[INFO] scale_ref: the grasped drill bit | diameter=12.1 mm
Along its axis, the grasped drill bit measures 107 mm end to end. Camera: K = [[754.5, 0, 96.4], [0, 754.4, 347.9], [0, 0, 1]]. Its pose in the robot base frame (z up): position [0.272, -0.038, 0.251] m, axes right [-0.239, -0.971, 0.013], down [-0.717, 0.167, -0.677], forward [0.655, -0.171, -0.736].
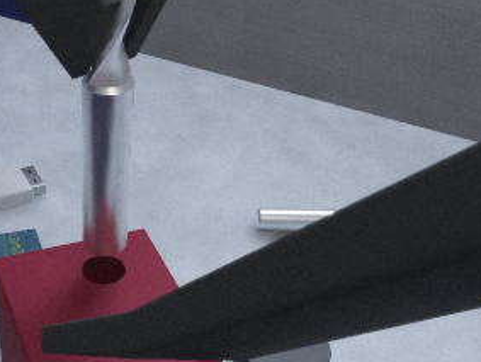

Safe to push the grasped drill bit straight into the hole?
Yes. It's lined up and straight, so guide it straight in.

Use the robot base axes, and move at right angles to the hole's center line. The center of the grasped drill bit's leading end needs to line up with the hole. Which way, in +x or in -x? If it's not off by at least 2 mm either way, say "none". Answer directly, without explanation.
none

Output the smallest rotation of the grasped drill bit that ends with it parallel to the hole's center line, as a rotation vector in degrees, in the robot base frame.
[0, 0, 0]

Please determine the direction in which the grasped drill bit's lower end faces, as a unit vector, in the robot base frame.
[0.00, 0.00, -1.00]

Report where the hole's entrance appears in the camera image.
(103, 269)

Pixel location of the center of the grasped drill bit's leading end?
(104, 244)

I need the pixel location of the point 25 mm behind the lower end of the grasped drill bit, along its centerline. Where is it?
(106, 166)

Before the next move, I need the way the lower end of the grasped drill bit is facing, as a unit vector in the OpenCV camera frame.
[-0.01, 0.68, 0.74]

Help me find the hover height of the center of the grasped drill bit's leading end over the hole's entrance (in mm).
8.8

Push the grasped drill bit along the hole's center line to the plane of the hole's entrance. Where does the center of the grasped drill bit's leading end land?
(103, 269)
